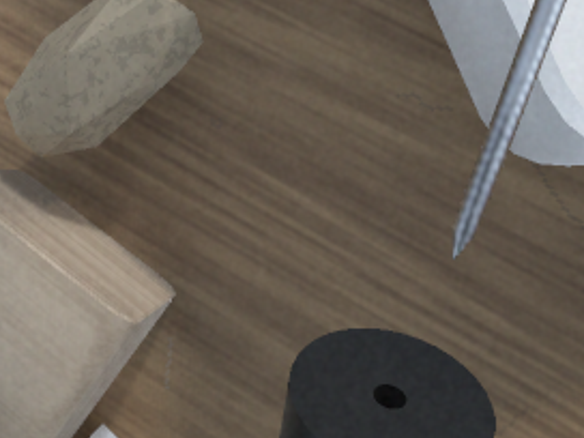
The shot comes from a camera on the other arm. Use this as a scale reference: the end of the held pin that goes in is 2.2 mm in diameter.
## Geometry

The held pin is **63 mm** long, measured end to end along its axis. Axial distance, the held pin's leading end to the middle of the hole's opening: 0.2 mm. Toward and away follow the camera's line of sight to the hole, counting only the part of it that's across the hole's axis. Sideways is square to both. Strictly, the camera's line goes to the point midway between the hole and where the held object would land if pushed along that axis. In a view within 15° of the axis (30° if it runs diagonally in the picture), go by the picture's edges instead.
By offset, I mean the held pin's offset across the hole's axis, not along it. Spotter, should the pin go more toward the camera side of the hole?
Yes
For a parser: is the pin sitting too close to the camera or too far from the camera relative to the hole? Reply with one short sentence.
It is too far from the camera.
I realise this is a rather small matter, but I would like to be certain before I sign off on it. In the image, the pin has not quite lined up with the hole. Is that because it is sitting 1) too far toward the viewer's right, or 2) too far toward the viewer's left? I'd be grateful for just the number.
1
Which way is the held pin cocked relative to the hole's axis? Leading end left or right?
Left
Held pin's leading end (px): x=453, y=258
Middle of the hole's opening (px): x=389, y=396
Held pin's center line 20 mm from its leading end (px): x=524, y=68
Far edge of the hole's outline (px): x=392, y=385
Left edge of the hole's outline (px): x=373, y=391
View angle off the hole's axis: 46 degrees
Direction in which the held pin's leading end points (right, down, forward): [-0.08, 0.85, 0.53]
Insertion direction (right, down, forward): [0.00, 0.85, 0.52]
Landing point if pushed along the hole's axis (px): x=453, y=259
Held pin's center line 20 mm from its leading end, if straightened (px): x=505, y=67
